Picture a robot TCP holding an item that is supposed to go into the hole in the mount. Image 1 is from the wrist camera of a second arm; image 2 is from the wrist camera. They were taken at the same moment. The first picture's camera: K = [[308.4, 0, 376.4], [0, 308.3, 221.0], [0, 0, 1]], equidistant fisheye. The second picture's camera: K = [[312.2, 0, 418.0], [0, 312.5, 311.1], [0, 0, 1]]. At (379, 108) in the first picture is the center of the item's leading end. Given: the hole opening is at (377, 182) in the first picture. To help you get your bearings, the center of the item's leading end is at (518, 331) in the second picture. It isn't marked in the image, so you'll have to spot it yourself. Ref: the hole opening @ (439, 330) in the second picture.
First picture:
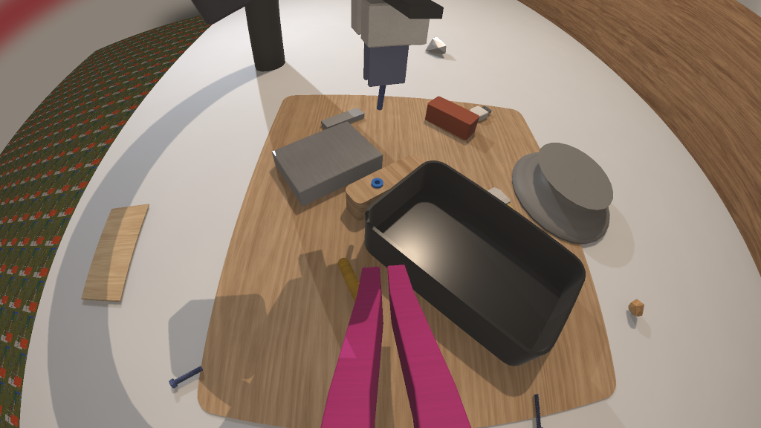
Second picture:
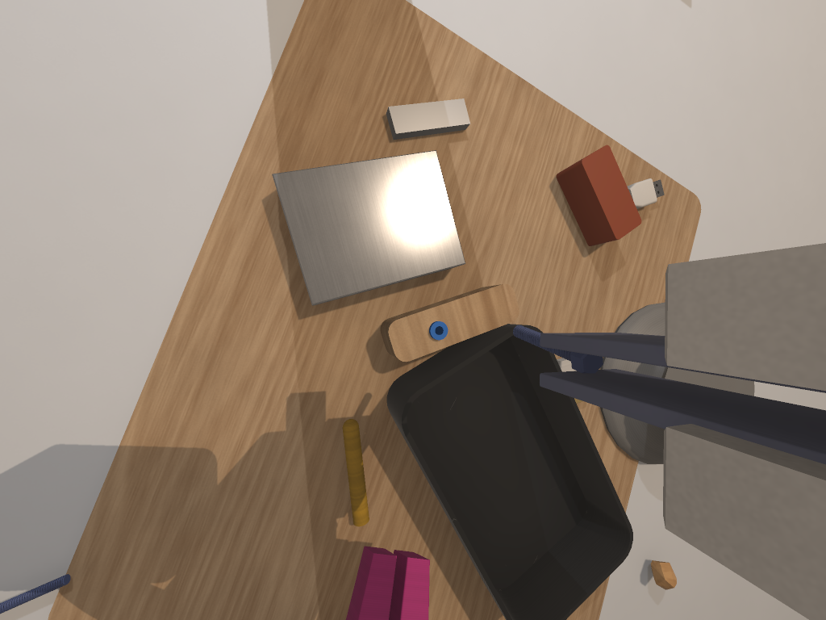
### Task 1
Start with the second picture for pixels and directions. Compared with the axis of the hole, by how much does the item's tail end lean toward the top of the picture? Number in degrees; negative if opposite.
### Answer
-10
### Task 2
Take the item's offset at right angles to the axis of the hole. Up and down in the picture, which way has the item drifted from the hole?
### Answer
Up
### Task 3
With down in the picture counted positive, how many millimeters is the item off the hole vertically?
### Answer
-4 mm
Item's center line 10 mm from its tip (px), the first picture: (381, 97)
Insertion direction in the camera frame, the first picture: [-0.04, 0.58, 0.81]
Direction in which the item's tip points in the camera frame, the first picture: [-0.10, 0.43, 0.90]
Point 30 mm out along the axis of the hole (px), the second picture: (464, 334)
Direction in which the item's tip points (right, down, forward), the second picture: [-0.29, -0.19, 0.94]
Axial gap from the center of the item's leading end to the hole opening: 69 mm
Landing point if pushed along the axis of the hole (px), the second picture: (439, 322)
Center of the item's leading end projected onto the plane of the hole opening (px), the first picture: (375, 178)
